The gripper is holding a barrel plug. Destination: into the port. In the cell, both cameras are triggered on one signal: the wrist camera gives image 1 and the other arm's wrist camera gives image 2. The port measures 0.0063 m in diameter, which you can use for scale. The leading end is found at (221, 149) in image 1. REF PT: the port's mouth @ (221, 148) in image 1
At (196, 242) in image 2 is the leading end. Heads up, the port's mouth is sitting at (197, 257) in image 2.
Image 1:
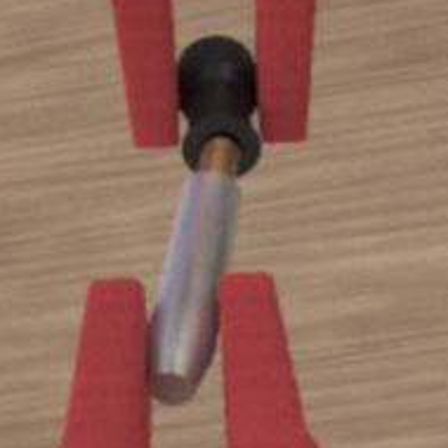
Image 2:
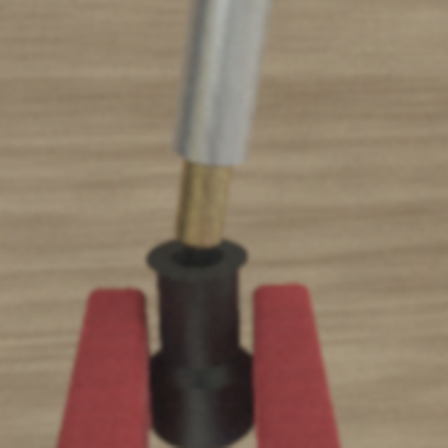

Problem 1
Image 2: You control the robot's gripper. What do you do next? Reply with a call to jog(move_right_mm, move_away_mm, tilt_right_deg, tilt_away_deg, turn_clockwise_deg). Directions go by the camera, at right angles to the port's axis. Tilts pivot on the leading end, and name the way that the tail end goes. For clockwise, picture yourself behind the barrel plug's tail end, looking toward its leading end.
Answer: jog(0.0, 1.5, -9, -1, 0)

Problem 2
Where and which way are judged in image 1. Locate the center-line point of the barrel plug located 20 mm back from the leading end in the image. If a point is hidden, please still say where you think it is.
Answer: (203, 236)

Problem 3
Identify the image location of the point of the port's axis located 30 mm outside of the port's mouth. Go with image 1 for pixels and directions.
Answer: (230, 279)

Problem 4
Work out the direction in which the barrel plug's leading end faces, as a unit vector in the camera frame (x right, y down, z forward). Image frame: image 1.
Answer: [0.09, -0.67, 0.74]

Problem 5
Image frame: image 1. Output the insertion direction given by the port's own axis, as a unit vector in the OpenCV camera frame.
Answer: [-0.07, -0.66, 0.75]

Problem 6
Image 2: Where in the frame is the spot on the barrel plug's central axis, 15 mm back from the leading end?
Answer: (214, 116)

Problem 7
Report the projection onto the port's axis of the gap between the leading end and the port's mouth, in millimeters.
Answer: 2.6

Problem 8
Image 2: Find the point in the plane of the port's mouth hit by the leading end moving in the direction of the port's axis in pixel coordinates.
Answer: (197, 263)

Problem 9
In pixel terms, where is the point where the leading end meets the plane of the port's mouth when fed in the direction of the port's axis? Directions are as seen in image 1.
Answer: (220, 140)
